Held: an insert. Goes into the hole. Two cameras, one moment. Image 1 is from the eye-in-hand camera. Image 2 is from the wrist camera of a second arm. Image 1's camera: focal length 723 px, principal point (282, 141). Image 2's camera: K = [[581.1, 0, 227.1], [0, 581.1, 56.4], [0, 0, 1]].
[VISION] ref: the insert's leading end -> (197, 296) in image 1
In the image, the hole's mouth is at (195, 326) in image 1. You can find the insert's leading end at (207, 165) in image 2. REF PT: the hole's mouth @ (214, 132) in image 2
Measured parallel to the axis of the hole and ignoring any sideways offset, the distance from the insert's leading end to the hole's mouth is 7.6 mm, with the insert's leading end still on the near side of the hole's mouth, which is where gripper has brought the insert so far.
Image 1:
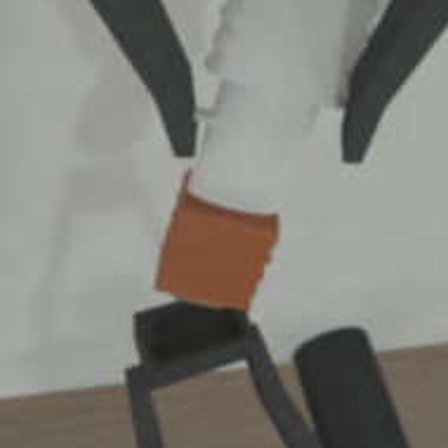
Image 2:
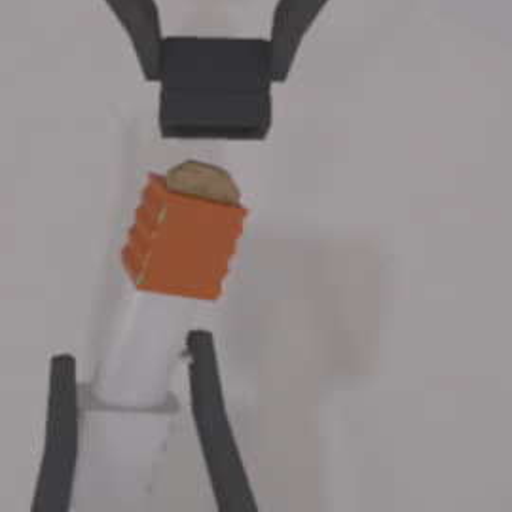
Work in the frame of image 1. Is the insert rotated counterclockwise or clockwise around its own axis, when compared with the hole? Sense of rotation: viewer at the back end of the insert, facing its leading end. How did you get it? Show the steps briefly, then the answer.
Across its leading end, its midline runs from (175, 291) to (219, 301)
Matched to the hole, that would run from (176, 299) to (218, 294)
So it's rolled about 26° clockwise
Answer: Clockwise

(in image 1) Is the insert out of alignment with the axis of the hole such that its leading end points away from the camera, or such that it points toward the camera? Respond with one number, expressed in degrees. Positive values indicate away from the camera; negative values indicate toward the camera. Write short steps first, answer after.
If it were straight, the insert would be seen about 18° from end-on
It's seen about 46° from end-on
Its back end leans 46 - 18 = 28° away from the camera, so its leading end points toward the camera
Answer: -28

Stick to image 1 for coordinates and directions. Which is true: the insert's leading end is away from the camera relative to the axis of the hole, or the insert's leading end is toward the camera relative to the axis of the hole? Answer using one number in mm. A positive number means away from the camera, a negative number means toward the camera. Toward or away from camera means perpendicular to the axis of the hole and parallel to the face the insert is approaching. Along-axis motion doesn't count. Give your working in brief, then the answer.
Image 1: leading end at (197, 296), hole at (195, 326)
Image 2: leading end at (207, 165), hole at (214, 132)
Let g be the gap along the axis, d the offset away from image 1's camera, and s the offset to the right in image 1
s ≈ -1.3 mm
In image 1 it looks 7.0 mm out along the axis: 0.27 g + 0.96 d + 0.01 s = 7.0
In image 2 it looks 8.6 mm out along the axis: 0.96 g + 0.22 d - 0.14 s = 8.6
Solving: g = 7.6 mm, d = 5.2 mm
Answer: +5.2

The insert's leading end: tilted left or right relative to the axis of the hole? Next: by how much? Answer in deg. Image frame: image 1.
4 degrees left
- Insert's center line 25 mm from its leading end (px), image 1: (224, 222)
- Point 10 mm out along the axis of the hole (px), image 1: (198, 315)
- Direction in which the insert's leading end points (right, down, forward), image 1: [-0.31, 0.81, 0.50]
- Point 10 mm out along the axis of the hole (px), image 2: (213, 170)
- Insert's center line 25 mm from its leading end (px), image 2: (175, 256)
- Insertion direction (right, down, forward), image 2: [0.01, -0.92, 0.38]
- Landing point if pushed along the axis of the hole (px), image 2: (207, 137)
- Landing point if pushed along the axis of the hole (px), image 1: (195, 305)

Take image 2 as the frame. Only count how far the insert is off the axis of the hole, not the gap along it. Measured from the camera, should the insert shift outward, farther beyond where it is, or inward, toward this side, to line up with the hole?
Inward
